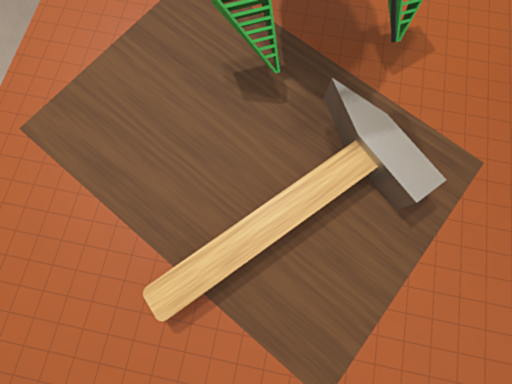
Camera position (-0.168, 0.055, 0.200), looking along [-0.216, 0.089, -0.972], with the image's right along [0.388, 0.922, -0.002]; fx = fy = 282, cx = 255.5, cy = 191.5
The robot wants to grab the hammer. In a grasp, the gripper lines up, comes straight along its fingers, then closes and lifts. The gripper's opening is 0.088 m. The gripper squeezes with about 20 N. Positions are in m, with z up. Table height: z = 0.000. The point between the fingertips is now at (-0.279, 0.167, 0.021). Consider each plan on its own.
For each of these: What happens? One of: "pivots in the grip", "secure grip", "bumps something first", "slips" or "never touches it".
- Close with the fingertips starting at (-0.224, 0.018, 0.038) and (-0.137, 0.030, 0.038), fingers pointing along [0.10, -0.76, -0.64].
never touches it
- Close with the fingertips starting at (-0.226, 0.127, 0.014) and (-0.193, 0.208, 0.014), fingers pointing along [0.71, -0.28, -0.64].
secure grip
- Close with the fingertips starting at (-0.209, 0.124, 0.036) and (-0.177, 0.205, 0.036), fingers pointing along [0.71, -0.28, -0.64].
never touches it
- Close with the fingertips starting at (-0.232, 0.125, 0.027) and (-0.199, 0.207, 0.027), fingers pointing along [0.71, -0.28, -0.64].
slips
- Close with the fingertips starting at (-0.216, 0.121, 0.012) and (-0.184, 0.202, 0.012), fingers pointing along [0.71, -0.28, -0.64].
secure grip
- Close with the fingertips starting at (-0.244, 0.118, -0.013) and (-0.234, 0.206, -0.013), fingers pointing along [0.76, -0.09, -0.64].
bumps something first
